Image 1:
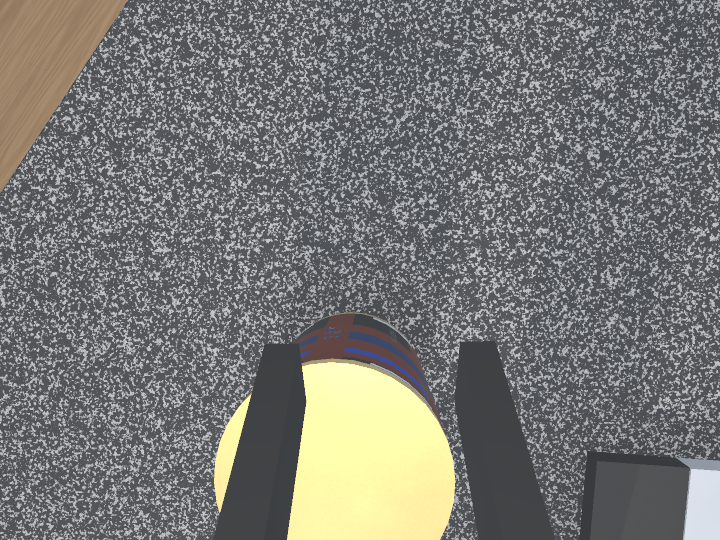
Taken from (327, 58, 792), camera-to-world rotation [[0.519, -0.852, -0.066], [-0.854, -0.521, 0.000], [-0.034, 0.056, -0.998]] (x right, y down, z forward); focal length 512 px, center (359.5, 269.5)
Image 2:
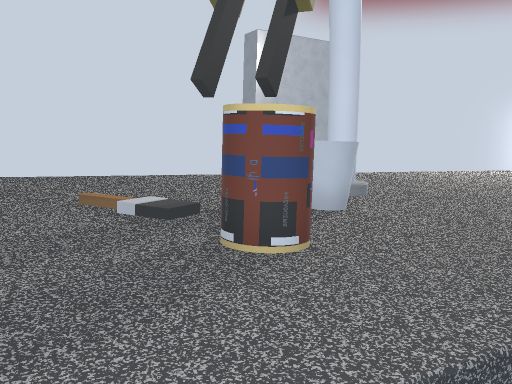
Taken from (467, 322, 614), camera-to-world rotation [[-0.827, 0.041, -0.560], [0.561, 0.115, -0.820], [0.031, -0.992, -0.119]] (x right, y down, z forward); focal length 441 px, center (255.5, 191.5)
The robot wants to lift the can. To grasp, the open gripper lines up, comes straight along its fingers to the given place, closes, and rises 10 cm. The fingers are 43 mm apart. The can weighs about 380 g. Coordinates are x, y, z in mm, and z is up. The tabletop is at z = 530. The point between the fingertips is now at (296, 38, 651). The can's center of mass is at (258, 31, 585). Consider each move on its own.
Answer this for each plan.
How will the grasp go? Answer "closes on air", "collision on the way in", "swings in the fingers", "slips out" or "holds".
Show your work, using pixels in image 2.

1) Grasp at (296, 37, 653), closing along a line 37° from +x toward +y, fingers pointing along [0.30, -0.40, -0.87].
Open fingertips: (221, 81) and (243, 89)
Their height above the table: 123 mm
Way in: clear.
Between the pads: nothing. They close 8 mm short of it.
Answer: closes on air

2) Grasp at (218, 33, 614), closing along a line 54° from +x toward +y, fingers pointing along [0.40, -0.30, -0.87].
Open fingertips: (309, 141) and (305, 141)
Their height above the table: 84 mm
Way in: a finger hits the can at (315, 108).
Answer: collision on the way in
